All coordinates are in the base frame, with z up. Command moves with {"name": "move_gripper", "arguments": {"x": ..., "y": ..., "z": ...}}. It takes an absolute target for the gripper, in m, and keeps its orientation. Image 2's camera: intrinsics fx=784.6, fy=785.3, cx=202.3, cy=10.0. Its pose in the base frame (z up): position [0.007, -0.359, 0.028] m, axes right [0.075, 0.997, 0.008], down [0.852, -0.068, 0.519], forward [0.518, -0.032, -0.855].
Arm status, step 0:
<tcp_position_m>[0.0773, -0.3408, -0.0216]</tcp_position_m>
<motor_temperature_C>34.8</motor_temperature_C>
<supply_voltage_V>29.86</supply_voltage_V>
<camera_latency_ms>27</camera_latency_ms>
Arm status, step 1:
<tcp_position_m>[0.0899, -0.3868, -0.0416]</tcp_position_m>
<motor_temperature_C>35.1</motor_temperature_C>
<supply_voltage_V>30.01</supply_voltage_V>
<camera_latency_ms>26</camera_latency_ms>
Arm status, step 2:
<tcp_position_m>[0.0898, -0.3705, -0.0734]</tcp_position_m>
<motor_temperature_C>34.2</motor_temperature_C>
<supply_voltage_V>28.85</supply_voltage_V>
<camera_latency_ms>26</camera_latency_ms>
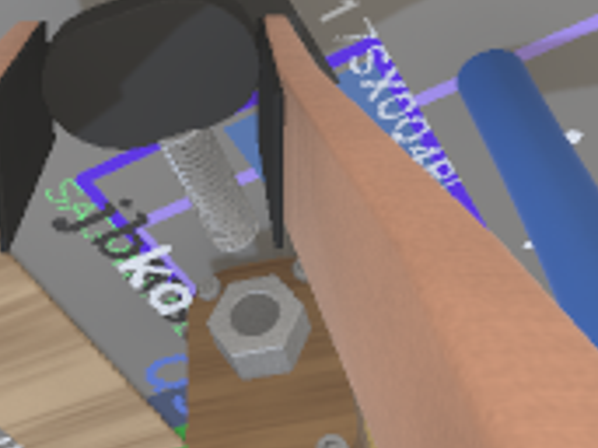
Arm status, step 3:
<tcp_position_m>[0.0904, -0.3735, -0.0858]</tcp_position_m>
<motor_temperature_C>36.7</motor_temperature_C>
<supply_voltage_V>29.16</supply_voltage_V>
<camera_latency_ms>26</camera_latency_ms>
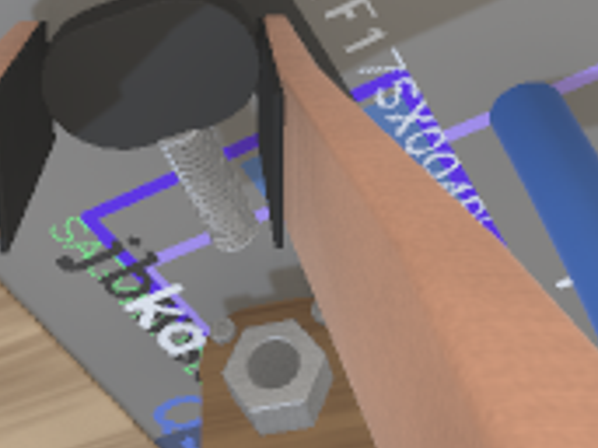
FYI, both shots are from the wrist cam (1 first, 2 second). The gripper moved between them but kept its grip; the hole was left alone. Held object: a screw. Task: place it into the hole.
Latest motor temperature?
36.7 C
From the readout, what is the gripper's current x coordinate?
0.0904
